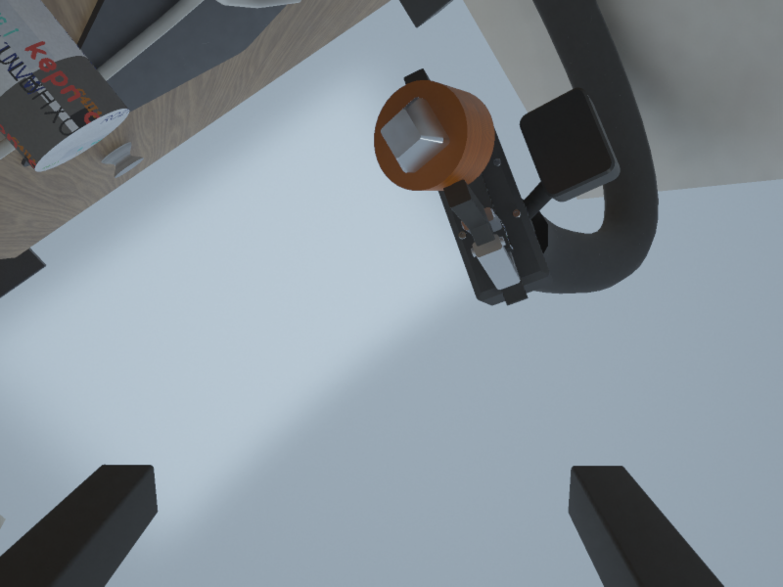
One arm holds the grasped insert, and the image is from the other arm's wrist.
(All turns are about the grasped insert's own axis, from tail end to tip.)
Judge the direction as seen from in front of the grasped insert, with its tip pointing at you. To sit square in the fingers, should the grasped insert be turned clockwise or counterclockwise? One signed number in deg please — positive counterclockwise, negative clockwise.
-8.5

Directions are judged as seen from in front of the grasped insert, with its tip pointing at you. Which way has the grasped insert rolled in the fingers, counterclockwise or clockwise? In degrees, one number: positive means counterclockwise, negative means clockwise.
8.5

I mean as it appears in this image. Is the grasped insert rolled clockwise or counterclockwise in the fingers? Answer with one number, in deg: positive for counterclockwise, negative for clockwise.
8.5
